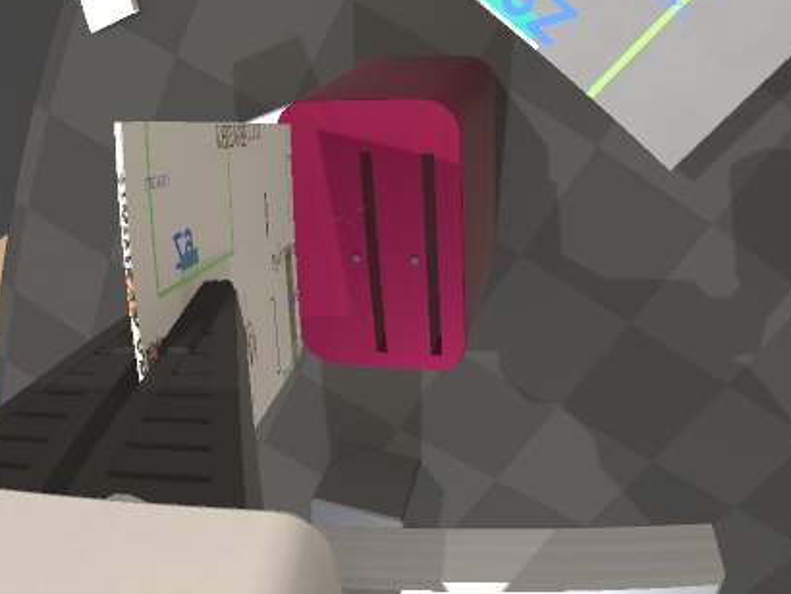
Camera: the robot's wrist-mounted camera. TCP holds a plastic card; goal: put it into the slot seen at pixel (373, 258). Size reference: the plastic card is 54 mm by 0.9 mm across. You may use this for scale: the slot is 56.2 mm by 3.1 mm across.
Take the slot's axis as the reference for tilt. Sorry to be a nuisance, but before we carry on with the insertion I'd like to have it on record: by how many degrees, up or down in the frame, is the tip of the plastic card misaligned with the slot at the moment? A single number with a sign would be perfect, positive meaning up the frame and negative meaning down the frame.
-15°
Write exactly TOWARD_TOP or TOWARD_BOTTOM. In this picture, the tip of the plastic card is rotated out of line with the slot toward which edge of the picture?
TOWARD_BOTTOM
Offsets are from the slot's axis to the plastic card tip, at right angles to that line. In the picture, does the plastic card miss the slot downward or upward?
It misses upward in the picture.
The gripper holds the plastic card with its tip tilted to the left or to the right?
The tip is tilted to the left.
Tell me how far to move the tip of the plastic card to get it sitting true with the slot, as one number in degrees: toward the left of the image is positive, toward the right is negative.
-10°
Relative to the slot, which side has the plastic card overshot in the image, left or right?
Left
